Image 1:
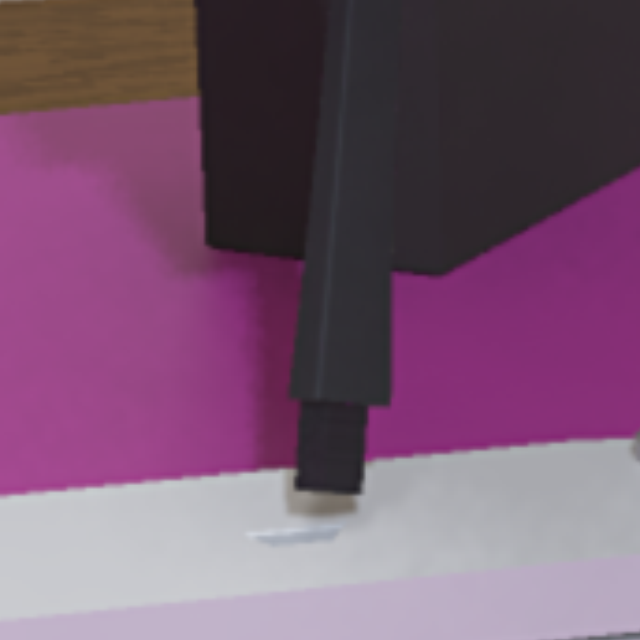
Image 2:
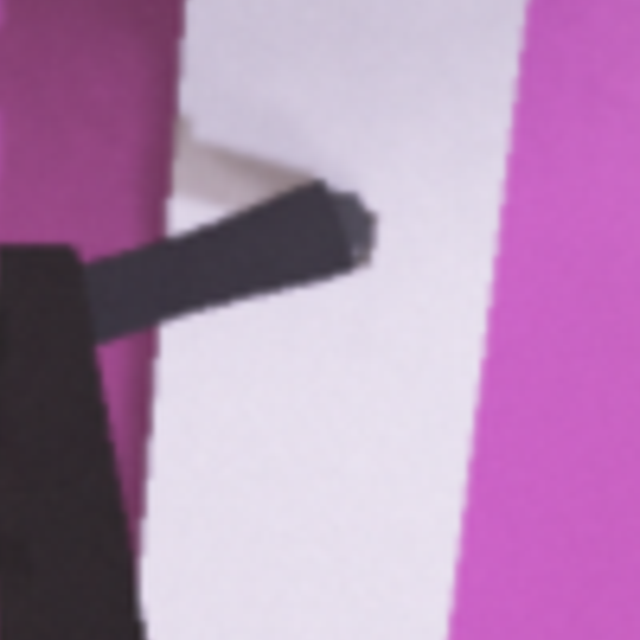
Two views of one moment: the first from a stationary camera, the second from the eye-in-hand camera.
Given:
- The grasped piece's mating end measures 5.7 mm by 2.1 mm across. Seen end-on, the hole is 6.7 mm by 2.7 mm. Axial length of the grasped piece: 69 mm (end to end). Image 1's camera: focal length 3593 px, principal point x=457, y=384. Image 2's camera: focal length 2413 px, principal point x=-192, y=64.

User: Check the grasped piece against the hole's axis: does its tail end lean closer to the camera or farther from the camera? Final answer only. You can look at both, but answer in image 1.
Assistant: Farther
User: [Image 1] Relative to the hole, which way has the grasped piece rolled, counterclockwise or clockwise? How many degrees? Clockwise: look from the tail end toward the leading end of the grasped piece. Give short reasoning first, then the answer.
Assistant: Across its leading end, its midline runs from x=305, y=491 to x=362, y=496
Matched to the hole, that would run from x=296, y=490 to x=371, y=496
So it's rolled about 30° counterclockwise
Final answer: Counterclockwise, 30°
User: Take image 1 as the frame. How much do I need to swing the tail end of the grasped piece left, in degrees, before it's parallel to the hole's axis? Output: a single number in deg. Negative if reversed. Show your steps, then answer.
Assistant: Leading end at x=333, y=493
30 mm back along its center line: x=361, y=72
If it were straight, that would be at x=319, y=78
The difference has a component of 43.7 px right
At about 14.36 px/mm, that's 43.7 / 14.36 = 3.0 mm
Its tail end leans asin(3.0 / 30) = 6° that way, so its leading end points left
Final answer: 6
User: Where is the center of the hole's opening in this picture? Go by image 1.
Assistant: x=298, y=535
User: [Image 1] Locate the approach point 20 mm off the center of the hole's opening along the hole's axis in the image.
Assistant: x=288, y=264
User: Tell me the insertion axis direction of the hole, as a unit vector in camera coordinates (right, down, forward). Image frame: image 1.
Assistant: [0.02, 0.95, 0.31]
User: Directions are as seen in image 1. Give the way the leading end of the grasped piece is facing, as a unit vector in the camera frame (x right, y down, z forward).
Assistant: [-0.06, 1.00, -0.06]
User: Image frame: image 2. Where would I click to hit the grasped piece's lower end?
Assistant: x=356, y=219
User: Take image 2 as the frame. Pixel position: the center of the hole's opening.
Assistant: x=355, y=238
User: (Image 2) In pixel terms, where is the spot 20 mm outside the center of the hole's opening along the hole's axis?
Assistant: x=330, y=340
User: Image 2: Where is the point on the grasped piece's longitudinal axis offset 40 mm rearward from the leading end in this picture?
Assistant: x=98, y=302
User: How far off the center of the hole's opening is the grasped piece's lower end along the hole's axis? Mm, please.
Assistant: 2.9 mm
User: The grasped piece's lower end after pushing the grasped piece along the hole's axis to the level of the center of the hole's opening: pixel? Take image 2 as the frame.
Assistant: x=359, y=206
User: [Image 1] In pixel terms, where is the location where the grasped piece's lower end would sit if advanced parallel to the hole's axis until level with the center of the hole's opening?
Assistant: x=335, y=532
